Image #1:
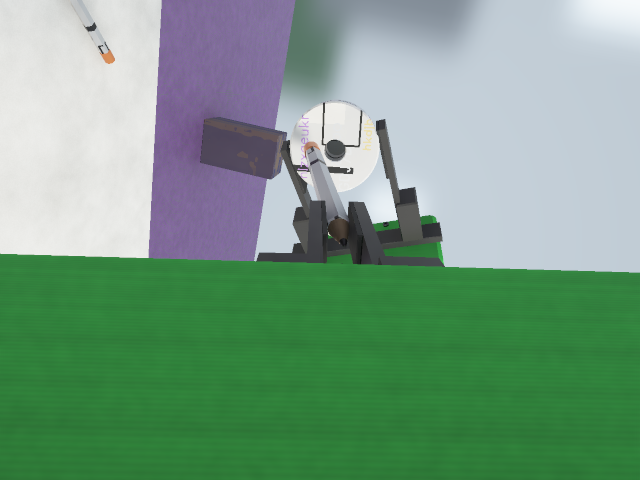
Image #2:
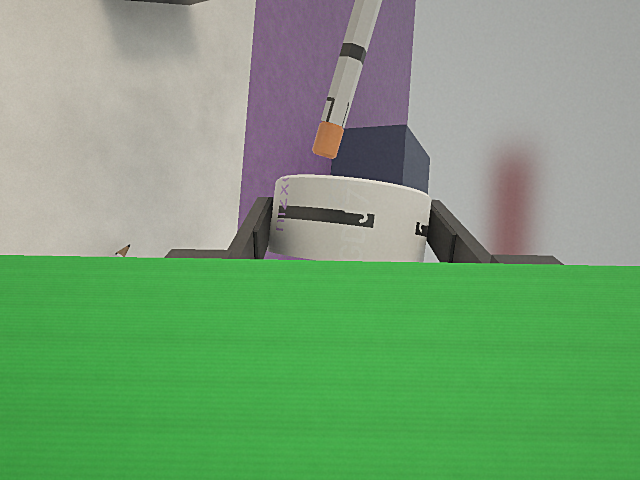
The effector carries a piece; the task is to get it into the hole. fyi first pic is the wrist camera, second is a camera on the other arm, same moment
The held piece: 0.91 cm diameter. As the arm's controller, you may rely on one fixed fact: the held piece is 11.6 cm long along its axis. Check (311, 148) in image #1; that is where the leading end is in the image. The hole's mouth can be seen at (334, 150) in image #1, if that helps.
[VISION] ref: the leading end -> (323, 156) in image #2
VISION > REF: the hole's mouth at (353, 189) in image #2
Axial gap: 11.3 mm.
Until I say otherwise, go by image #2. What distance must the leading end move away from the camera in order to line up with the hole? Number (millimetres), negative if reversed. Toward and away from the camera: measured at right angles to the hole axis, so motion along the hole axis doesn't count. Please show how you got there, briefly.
Leading end at (323, 156), hole at (353, 189)
Gap along the axis ≈ 11.3 mm
Pushed straight in, it lands at (319, 187)
Its miss has a component of 1.9 px away from the camera
Scale that way ≈ 0.37 px/mm
Offset = 1.9 / 0.37 = 5.1 mm
Answer: -5.1
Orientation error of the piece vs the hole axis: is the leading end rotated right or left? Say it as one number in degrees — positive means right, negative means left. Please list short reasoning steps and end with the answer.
Leading end at (323, 156)
50 mm back along its center line: (364, 13)
If it were straight, that would be at (340, 19)
The difference has a component of 23.7 px right
At about 2.83 px/mm, that's 23.7 / 2.83 = 8.4 mm
Its tail end leans asin(8.4 / 50) = 10° that way, so its leading end points left
Answer: -10
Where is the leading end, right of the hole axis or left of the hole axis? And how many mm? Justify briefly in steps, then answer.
Leading end at (323, 156), hole at (353, 189)
Gap along the axis ≈ 11.3 mm
Pushed straight in, it lands at (319, 187)
Its miss has a component of 34.3 px left
Scale that way ≈ 2.8 px/mm
Offset = 34.3 / 2.8 = 12.2 mm
Answer: Left, 12.2 mm
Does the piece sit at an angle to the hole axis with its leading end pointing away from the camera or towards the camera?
Away
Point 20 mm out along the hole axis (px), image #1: (332, 156)
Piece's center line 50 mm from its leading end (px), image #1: (321, 177)
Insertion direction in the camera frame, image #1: [0.09, -0.36, 0.93]
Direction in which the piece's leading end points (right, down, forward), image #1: [-0.11, -0.47, 0.88]
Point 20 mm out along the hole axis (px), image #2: (360, 132)
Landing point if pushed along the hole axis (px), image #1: (313, 145)
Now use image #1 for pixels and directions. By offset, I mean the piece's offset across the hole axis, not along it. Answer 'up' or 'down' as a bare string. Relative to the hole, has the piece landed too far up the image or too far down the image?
up
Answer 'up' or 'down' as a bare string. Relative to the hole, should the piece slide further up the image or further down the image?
down
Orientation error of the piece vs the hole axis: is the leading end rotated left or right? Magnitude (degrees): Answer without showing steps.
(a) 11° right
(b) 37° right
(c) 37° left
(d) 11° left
d
